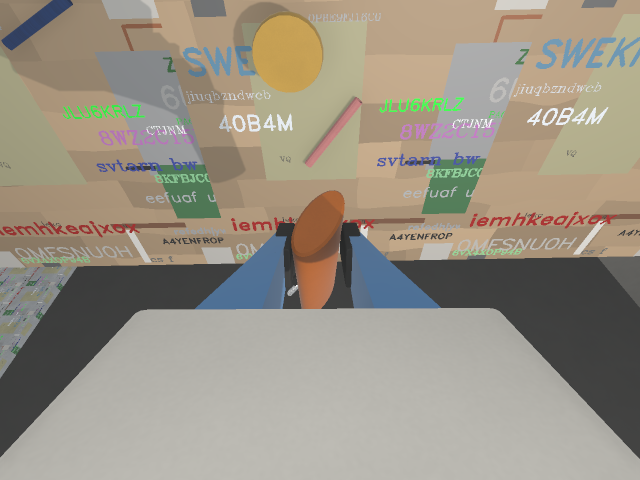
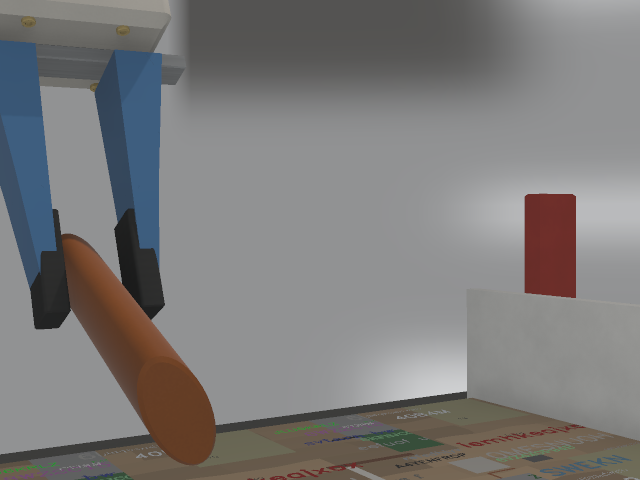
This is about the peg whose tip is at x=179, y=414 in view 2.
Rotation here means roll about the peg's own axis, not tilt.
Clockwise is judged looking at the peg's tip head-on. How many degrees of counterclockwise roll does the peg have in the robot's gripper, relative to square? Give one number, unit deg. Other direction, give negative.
29

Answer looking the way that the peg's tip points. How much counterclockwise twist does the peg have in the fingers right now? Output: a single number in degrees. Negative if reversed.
-29

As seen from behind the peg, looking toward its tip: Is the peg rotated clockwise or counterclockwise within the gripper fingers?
Clockwise

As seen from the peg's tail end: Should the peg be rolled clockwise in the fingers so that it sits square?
No
